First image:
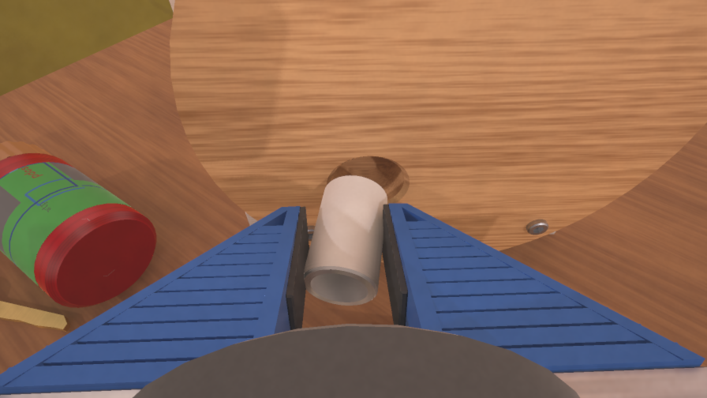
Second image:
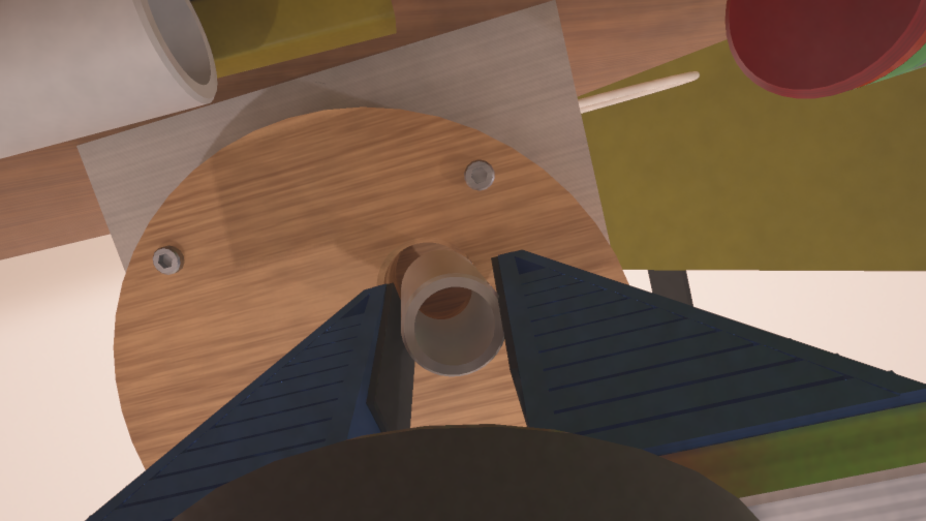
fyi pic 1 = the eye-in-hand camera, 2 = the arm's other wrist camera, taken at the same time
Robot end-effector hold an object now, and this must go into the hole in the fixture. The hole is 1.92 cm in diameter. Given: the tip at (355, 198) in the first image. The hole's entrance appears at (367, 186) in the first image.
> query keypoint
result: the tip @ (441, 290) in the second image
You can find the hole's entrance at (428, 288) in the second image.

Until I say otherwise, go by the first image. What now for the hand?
Swing the object's tail end 9.8° right and 2.0° away from the camera, pivoting on its tip. Shift the object 3 mm right. Then slide it straight in.

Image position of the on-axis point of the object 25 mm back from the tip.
(339, 286)

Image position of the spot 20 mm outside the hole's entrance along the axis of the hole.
(373, 251)

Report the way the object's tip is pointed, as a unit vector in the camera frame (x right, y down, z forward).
[0.14, -0.75, 0.65]

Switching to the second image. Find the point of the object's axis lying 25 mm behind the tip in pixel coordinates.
(454, 325)

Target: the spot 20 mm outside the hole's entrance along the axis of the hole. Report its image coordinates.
(413, 316)

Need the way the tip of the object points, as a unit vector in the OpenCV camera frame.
[-0.12, -0.15, 0.98]

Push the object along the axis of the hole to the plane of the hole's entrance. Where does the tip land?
(443, 285)

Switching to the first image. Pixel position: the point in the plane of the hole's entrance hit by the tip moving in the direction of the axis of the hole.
(354, 186)
